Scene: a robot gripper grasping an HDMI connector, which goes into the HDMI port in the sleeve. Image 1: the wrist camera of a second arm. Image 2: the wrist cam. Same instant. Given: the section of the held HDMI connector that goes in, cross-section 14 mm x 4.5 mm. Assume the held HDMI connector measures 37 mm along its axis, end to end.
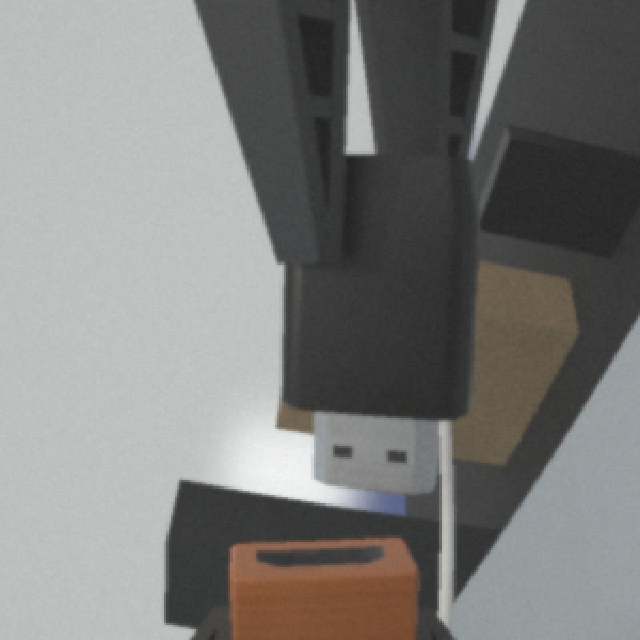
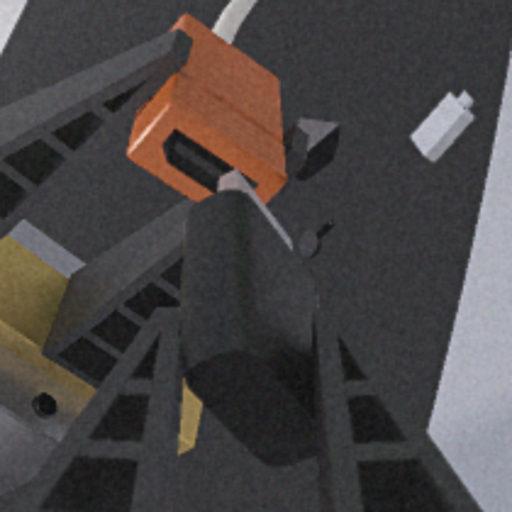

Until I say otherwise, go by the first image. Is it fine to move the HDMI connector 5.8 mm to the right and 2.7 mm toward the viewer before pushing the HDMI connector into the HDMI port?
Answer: Not yet. That move goes the wrong way. Tilt the HDMI connector's rear end 2 deg to the left, pivoting on its tip. Turn it 20 deg anticlockwise, as seen from its rear end. Shift the HDMI connector 5.8 mm to the left and 2.7 mm toward the viewer. Then slide it straight in.
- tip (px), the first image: (372, 485)
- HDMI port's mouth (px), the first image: (321, 557)
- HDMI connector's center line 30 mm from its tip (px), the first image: (382, 218)
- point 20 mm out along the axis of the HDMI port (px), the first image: (319, 383)
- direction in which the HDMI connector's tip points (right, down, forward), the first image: [-0.03, 0.99, 0.14]
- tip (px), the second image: (250, 211)
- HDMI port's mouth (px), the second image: (206, 169)
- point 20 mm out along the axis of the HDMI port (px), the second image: (201, 251)
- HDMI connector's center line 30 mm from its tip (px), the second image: (257, 368)
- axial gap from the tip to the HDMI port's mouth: 7.7 mm
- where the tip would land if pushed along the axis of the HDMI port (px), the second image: (250, 182)
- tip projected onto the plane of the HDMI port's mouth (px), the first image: (372, 548)
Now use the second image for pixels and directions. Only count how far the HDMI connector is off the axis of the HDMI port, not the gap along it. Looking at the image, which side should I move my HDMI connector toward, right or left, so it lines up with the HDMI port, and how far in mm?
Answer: Left, 6.1 mm
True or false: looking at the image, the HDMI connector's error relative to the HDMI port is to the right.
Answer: True
